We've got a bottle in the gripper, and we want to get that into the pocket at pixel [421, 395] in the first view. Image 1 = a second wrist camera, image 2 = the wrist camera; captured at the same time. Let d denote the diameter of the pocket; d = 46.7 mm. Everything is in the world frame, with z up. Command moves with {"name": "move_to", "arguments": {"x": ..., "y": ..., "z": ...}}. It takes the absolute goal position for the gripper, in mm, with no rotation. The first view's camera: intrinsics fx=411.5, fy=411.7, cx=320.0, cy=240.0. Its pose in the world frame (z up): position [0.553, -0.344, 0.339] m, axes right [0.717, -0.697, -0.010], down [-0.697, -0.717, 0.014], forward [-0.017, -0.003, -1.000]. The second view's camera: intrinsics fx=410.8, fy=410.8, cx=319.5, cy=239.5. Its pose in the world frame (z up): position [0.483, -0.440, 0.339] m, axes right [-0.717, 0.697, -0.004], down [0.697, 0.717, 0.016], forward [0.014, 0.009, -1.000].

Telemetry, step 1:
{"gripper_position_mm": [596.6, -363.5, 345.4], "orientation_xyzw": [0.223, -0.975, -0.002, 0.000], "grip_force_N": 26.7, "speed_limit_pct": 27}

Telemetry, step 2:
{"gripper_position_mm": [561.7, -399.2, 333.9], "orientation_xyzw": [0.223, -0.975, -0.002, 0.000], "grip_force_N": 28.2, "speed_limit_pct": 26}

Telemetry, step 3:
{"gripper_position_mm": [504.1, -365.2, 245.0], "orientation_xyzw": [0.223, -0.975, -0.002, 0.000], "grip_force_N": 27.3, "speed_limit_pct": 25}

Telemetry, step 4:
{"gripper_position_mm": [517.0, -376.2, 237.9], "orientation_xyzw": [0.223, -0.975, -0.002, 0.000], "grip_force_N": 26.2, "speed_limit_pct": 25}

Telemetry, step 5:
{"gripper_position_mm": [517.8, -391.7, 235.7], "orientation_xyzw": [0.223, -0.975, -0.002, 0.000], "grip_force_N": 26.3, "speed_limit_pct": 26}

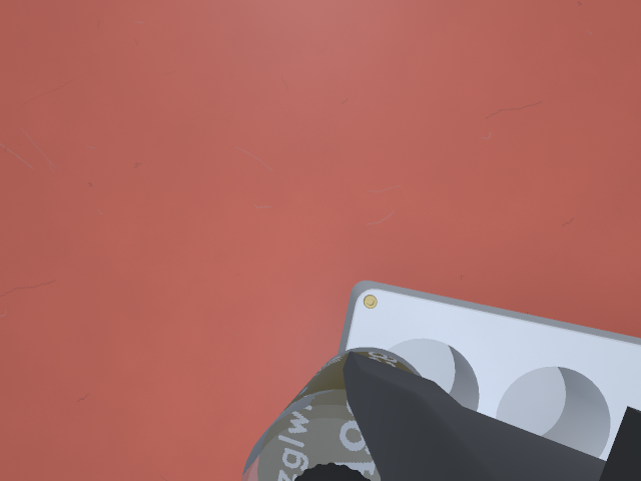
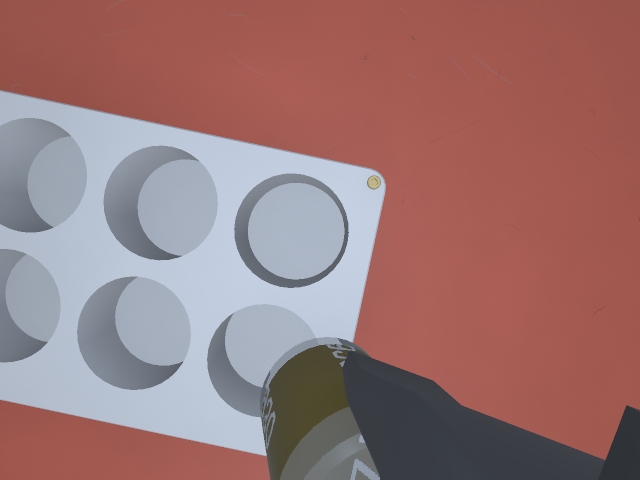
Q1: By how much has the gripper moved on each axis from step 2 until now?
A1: [-43.9, 7.5, -98.2]
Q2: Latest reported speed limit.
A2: 26%
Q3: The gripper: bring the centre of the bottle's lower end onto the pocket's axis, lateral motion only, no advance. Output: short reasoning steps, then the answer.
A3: Now at [517.8, -391.7, 235.7]
Move by [13.7, -20.0, 0.0]
x: 517.8 + 13.7 = 531.5
y: -391.7 - 20.0 = -411.7
z: 235.7 + 0.0 = 235.7
Final answer: {"name": "move_to", "arguments": {"x": 531.5, "y": -411.7, "z": 235.7}}
